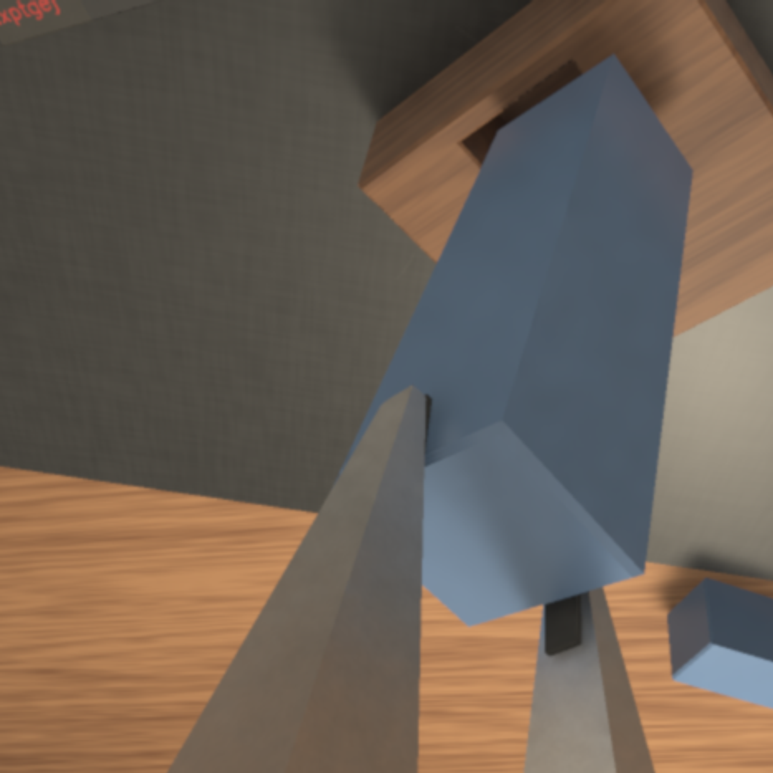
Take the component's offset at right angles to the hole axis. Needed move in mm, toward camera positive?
-6.6 mm

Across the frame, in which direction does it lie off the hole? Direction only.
right

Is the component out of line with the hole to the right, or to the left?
right

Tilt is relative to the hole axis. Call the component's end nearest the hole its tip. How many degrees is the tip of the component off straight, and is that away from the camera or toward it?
3°, away from the camera

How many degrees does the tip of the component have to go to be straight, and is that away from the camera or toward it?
3°, toward the camera

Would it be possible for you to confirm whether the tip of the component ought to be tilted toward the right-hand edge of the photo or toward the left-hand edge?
It ought to be tilted toward the left-hand edge.

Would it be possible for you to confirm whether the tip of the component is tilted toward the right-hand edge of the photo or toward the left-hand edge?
It is tilted toward the right-hand edge.
